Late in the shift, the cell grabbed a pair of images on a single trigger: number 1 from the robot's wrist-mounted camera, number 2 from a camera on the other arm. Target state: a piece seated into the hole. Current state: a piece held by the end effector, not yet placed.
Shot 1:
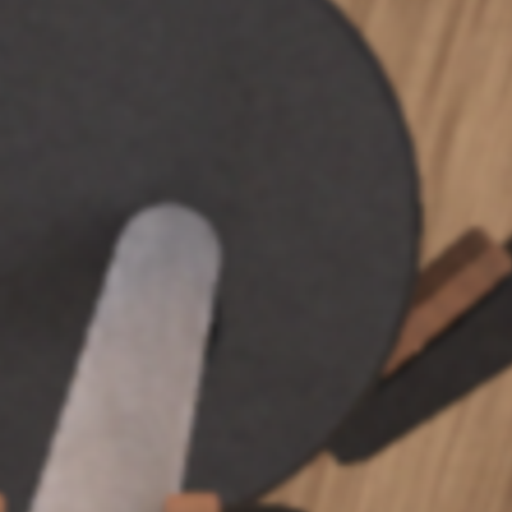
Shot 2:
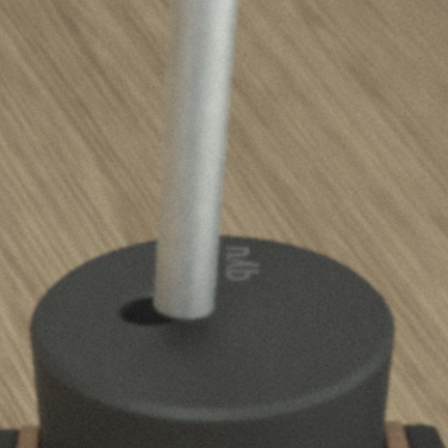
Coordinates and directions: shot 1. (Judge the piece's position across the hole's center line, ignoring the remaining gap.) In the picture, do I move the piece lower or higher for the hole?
Move it lower in the picture.
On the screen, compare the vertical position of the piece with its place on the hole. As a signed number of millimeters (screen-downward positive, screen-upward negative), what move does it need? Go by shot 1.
+5.1 mm
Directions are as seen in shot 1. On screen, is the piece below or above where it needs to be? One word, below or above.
above
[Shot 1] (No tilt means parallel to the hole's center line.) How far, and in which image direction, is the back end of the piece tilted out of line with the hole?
7° to the left
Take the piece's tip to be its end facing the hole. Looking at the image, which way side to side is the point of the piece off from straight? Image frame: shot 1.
Right
